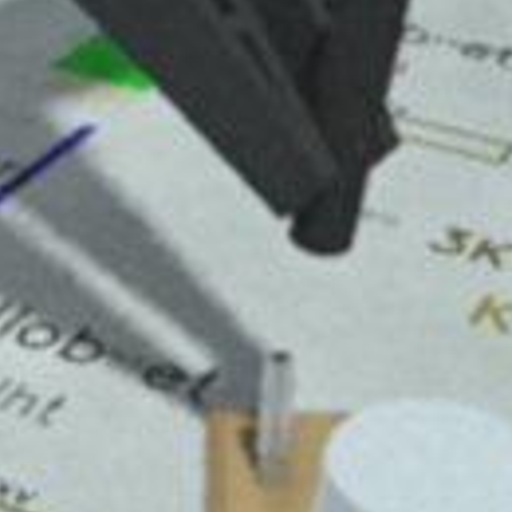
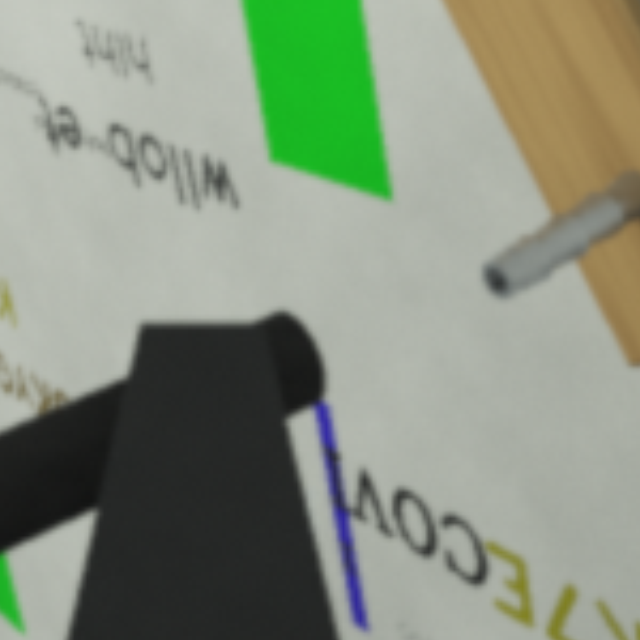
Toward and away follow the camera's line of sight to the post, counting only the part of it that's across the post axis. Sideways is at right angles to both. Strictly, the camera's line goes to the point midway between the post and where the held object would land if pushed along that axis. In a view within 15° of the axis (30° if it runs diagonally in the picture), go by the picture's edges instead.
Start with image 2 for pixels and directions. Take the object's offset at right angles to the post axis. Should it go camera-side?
Yes.
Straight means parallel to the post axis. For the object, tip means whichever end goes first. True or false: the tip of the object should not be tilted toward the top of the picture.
False
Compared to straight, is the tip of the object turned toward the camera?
Yes
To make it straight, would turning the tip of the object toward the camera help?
No
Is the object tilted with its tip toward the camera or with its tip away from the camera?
It's tilted 5° with its tip toward the camera.
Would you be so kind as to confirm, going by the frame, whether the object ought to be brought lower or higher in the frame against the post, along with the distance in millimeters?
Lower, 4 mm
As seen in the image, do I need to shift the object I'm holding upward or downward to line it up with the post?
downward
